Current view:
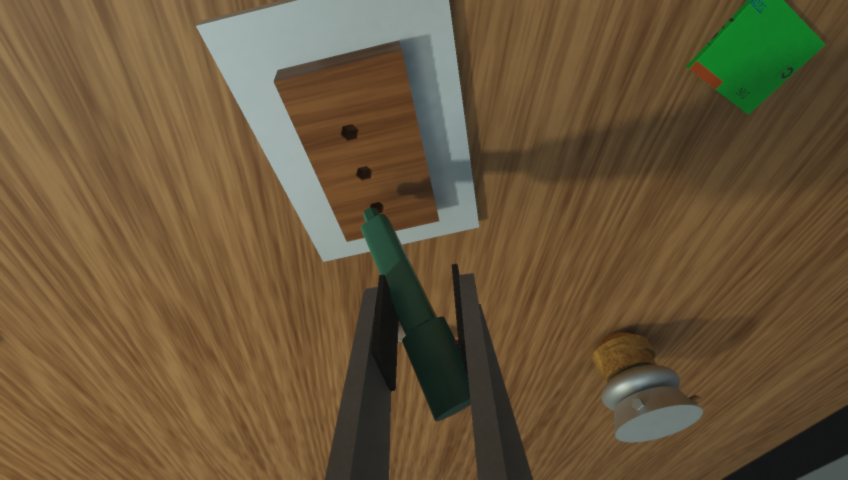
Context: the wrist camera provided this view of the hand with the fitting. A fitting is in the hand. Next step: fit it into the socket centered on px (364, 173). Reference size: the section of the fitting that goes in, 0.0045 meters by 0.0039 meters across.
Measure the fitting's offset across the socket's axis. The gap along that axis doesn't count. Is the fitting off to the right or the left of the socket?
It's off to the right.
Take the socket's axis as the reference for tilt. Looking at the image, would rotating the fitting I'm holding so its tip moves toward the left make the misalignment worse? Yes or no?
Yes
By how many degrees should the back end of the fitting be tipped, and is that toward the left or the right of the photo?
16°, toward the left.
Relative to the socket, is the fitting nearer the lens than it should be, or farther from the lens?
Farther
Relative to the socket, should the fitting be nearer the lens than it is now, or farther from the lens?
Nearer
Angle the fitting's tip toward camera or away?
away
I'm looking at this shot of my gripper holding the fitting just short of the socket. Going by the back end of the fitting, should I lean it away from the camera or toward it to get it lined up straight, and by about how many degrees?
Toward the camera, 6°
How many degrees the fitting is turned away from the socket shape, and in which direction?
14° counterclockwise
